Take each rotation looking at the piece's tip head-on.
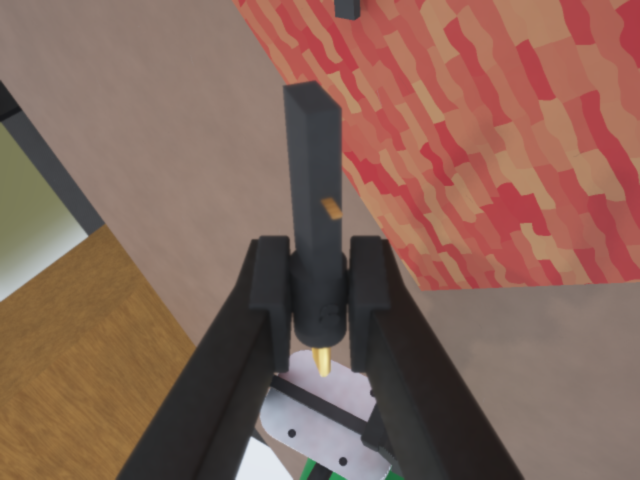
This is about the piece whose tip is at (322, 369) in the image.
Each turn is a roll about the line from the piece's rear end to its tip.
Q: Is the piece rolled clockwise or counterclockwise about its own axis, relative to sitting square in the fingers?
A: Clockwise

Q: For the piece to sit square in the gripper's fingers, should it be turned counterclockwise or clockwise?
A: Counterclockwise
